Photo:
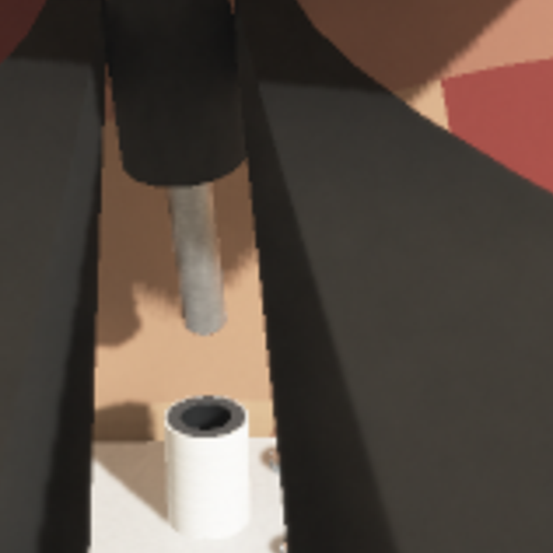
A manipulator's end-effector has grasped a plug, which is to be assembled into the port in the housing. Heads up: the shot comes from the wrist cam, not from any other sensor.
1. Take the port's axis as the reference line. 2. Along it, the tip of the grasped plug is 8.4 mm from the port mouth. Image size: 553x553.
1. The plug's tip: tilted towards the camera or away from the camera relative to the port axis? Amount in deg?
Away, 6 degrees
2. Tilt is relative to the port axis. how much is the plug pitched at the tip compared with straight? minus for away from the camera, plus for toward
-6°
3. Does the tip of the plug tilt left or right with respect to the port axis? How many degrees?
Right, 5 degrees
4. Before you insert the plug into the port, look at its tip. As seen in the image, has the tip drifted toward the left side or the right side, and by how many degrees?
The right side, 5 degrees
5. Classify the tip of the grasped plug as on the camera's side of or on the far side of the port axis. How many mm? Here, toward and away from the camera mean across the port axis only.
Far side, 2.2 mm
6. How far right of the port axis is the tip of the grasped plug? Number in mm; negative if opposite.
+0.2
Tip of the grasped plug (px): [206, 326]
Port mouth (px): [206, 416]
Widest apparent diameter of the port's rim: 51 px
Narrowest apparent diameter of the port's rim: 27 px
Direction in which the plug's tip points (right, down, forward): [0.11, 0.89, 0.45]
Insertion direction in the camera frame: [0.03, 0.94, 0.35]
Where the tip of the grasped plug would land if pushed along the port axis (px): [208, 404]
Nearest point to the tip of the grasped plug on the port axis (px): [203, 338]
